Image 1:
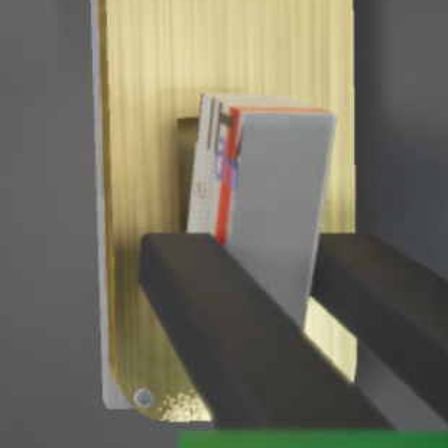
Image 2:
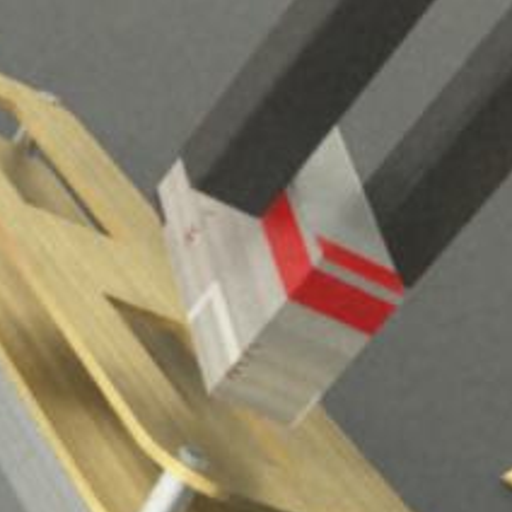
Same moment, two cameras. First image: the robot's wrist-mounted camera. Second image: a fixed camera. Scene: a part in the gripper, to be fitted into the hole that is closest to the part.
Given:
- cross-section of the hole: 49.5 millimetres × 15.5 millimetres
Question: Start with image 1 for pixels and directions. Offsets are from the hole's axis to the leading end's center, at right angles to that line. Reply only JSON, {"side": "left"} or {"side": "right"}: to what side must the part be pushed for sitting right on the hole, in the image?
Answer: {"side": "right"}
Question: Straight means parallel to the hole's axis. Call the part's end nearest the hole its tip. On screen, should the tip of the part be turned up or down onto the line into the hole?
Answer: down
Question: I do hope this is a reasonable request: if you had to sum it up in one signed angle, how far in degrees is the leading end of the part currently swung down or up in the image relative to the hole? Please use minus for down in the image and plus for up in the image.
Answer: +14°
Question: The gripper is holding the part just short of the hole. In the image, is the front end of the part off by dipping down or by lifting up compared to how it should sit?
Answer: up
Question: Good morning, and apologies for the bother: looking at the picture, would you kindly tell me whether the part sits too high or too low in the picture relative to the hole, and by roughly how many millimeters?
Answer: Too high, by 3.4 mm
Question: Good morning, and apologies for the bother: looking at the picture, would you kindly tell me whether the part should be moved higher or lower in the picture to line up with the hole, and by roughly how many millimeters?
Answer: Lower, by 3.4 mm
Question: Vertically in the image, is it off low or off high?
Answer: High
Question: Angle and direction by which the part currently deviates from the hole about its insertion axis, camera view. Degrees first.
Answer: 4° clockwise
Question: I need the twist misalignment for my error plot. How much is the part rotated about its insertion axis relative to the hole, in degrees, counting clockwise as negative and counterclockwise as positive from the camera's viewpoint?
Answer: -4°
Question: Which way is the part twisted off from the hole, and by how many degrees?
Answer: Clockwise, 4°
